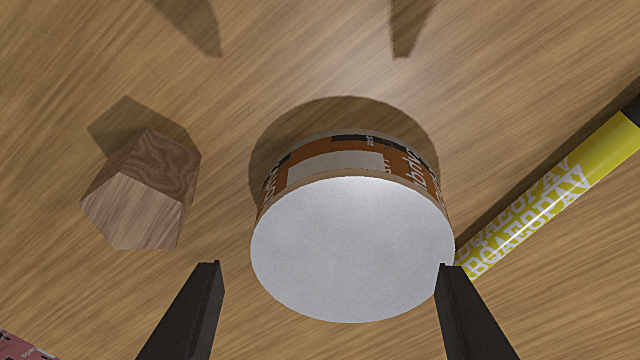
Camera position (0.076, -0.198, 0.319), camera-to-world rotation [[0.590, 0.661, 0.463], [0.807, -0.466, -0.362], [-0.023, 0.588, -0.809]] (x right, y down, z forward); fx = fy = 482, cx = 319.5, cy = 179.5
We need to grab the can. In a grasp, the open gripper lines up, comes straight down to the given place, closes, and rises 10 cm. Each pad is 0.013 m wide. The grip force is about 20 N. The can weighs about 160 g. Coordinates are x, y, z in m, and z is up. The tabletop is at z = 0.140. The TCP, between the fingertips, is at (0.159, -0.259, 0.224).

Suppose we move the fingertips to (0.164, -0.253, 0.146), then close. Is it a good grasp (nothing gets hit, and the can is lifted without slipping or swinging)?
No

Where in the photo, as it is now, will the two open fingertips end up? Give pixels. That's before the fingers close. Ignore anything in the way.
(276, 137) and (423, 138)

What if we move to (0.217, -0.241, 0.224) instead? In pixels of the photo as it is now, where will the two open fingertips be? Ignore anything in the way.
(381, 354) and (569, 357)
